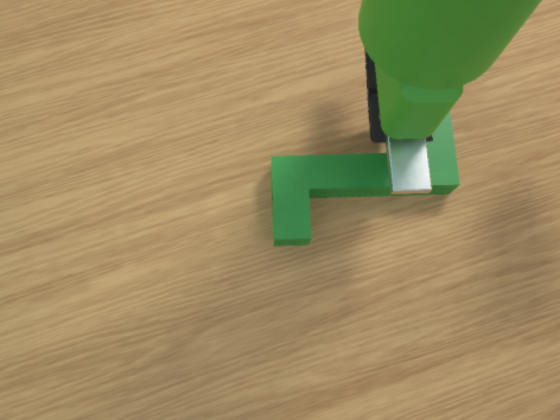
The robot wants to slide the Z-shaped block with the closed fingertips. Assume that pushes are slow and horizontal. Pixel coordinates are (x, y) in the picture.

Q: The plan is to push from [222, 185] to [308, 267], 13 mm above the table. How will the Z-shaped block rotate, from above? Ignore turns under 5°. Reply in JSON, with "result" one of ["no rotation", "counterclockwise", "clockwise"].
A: {"result": "counterclockwise"}
